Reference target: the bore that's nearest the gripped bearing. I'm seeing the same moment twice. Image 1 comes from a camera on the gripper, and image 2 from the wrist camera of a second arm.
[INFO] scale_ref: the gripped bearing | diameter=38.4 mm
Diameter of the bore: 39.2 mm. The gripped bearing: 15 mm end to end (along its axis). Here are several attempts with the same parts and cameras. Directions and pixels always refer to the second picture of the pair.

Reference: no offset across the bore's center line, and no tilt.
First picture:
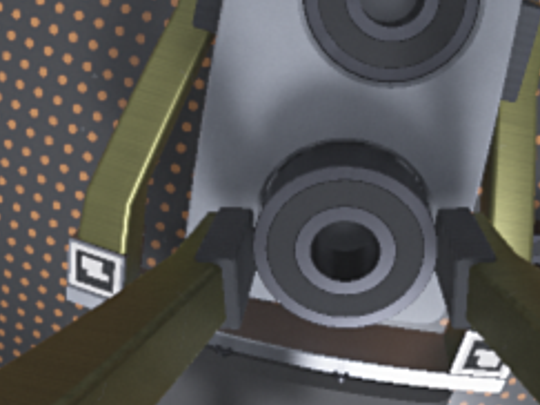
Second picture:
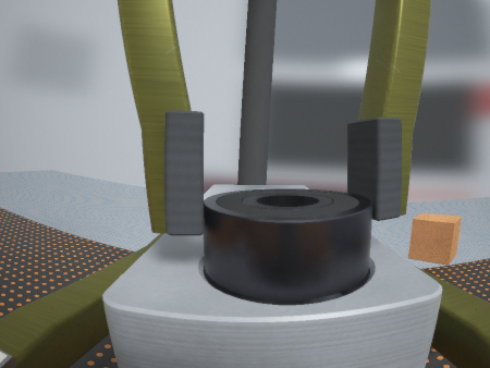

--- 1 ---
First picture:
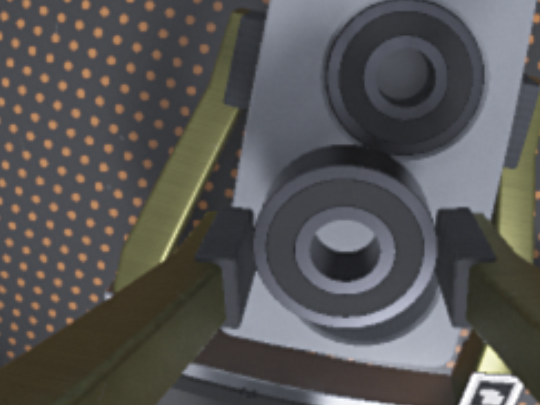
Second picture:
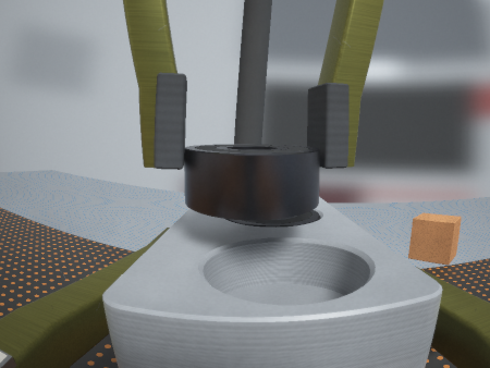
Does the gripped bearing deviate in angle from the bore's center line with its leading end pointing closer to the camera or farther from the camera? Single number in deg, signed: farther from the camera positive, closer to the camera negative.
3
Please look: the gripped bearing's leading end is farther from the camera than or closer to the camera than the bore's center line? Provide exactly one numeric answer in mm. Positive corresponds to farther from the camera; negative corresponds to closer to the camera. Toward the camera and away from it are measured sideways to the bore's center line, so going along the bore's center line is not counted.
18.2

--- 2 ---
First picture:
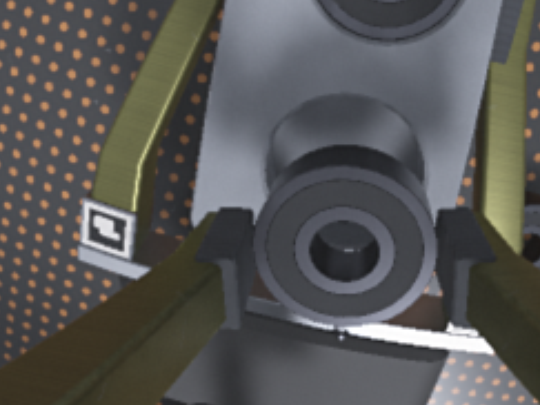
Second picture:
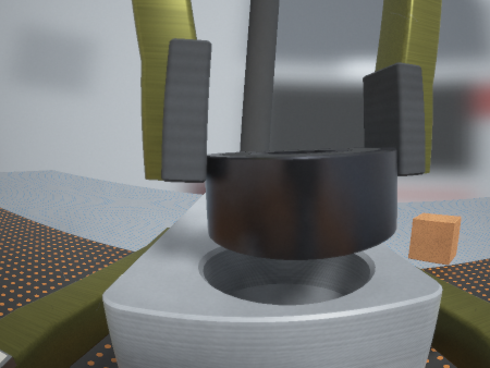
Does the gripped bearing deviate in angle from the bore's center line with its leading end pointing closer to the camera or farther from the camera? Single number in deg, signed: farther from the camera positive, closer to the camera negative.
1
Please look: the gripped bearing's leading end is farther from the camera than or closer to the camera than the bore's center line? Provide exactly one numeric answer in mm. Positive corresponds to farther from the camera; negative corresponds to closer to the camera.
-7.2

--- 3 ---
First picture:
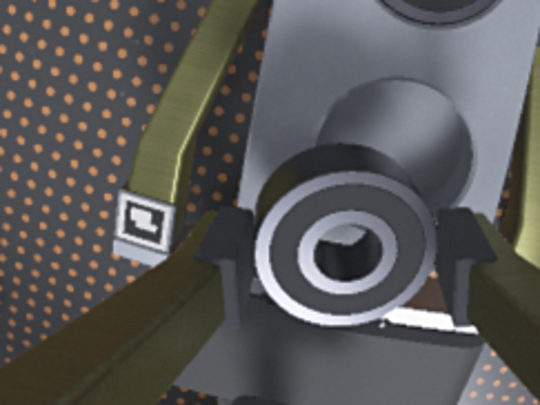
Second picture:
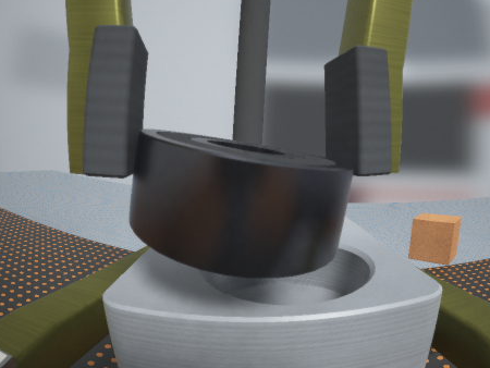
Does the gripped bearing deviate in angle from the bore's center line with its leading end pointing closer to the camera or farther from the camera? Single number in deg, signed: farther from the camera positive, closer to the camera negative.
3
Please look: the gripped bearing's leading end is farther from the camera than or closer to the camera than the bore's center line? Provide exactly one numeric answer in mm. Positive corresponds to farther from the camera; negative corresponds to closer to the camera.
-13.5

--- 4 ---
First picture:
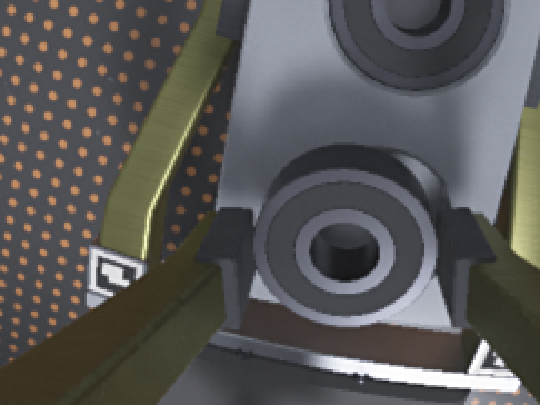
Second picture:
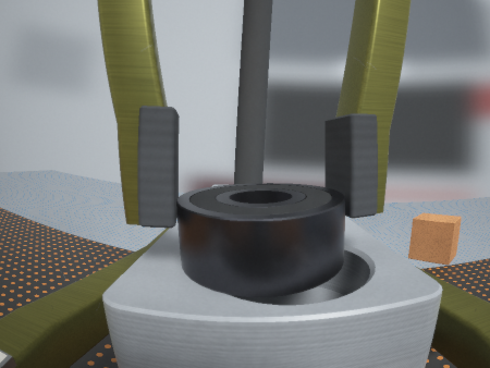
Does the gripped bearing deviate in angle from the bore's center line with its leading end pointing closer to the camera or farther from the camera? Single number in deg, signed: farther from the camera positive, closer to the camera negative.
2
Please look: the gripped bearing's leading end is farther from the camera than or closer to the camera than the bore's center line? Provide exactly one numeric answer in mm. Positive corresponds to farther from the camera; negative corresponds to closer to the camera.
0.9

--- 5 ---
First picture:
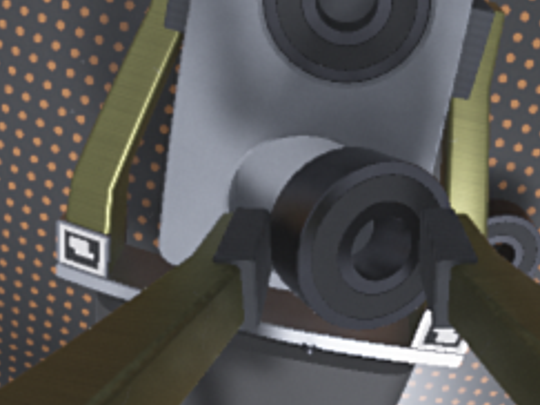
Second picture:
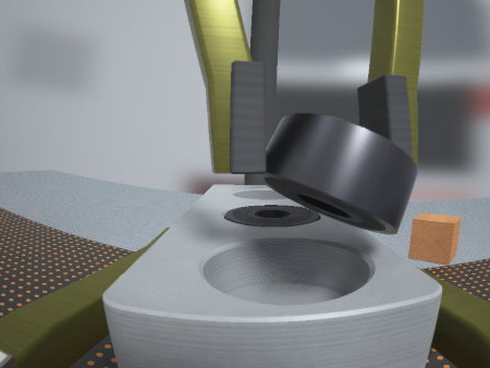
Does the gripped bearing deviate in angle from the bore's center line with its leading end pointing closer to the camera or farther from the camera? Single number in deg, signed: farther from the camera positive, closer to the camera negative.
-18
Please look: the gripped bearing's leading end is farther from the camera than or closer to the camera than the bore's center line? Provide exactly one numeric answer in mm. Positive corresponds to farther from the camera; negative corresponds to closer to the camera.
5.5
